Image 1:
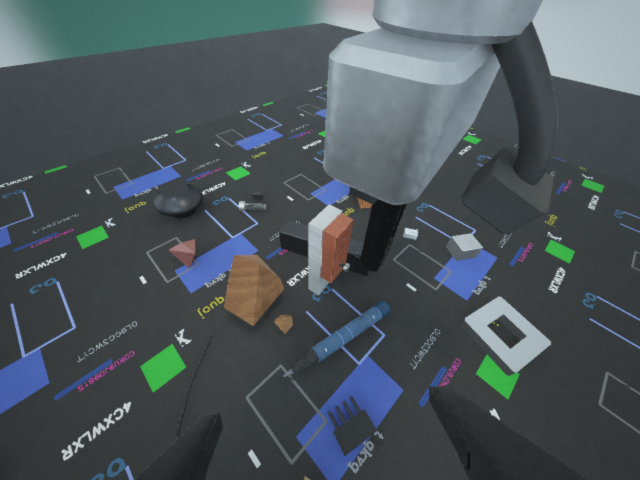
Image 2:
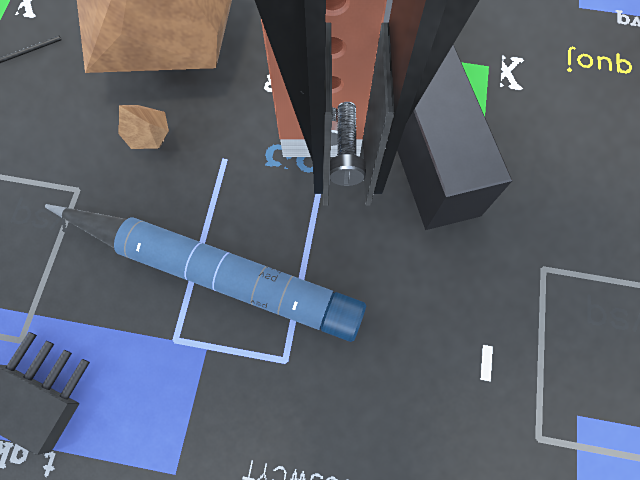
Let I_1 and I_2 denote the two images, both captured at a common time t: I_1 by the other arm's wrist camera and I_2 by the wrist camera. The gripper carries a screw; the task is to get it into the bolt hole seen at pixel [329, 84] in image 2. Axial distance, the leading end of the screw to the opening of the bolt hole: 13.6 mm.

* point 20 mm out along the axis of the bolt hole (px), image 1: (358, 265)
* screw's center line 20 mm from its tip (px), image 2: (346, 172)
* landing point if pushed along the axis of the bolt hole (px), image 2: (345, 64)

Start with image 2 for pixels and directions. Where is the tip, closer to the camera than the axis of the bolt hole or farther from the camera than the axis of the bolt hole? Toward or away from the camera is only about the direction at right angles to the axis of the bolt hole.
closer

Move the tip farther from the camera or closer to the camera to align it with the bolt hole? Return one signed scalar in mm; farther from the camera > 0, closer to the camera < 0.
8.7
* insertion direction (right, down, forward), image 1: [-0.81, -0.45, 0.37]
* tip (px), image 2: (346, 106)
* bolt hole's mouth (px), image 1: (342, 255)
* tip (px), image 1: (356, 254)
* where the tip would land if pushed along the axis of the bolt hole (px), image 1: (345, 248)

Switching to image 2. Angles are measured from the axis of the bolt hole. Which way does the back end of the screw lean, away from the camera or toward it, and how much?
Toward the camera, 3.4 degrees.

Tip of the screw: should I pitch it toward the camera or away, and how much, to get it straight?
Toward, 3.4°
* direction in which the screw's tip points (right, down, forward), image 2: [0.02, -0.93, 0.38]
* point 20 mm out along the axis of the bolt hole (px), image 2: (330, 145)
